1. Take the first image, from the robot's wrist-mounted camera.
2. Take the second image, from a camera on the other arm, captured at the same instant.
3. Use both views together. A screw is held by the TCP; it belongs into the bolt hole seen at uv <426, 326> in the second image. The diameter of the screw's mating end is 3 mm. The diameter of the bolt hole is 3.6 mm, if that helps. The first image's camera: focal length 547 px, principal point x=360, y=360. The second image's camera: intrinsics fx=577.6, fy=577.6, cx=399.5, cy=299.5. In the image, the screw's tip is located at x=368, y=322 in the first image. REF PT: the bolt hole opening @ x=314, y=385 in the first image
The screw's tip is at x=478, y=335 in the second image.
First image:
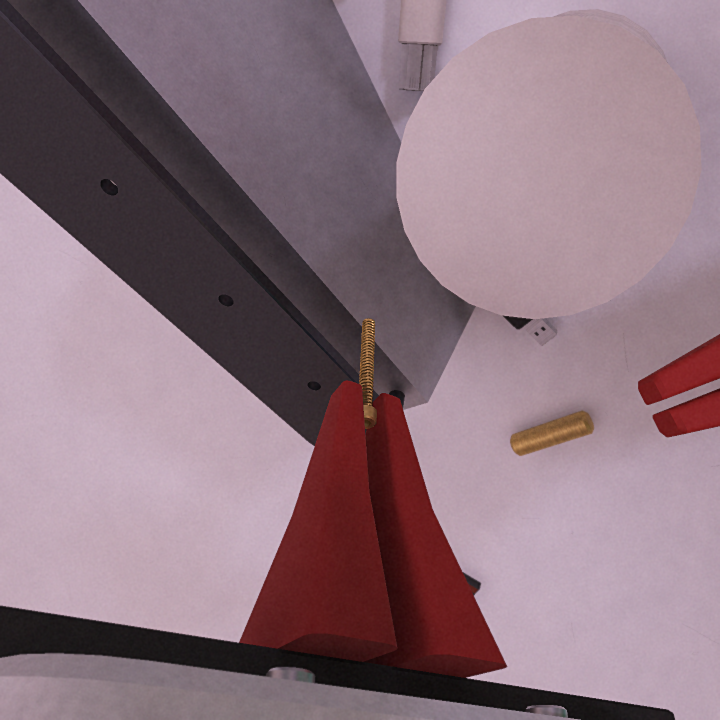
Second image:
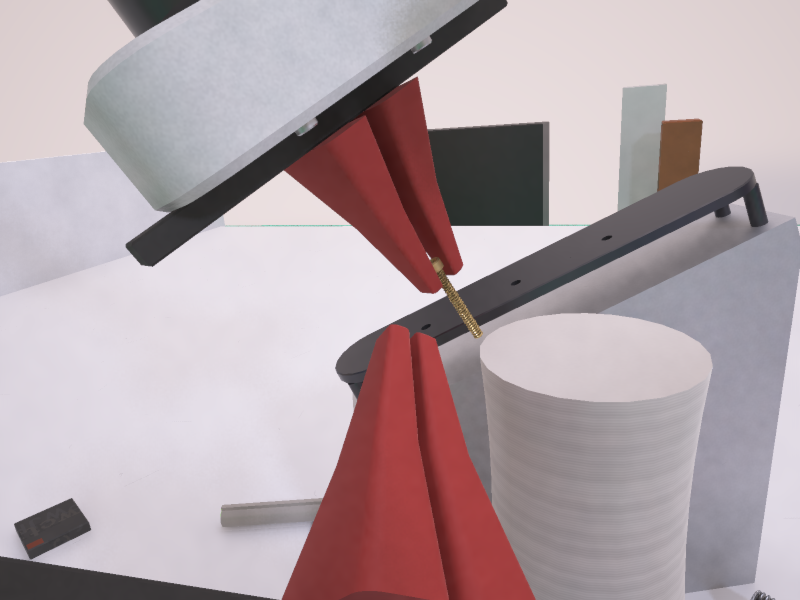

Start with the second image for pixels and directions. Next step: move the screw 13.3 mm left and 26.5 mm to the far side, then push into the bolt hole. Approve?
No. Swing the screw's tail end 7° right and 3° to the far side, pivoting on its tip. Then make that move, and slide it straight in.
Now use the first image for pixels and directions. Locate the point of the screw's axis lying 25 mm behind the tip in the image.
x=364, y=415
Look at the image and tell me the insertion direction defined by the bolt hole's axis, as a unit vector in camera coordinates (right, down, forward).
[0.16, -0.72, 0.67]
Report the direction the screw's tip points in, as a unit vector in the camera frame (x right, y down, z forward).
[0.04, -0.77, 0.63]
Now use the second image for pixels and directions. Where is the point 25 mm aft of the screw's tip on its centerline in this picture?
x=434, y=266
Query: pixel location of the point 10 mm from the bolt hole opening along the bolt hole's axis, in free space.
x=413, y=301
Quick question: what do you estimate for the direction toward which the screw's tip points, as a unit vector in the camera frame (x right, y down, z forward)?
[0.53, 0.77, 0.36]
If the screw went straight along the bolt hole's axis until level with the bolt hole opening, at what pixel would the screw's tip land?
x=480, y=339
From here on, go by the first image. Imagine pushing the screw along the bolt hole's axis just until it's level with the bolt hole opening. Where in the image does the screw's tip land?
x=369, y=318
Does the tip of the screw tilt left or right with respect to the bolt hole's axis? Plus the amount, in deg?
left, 7°
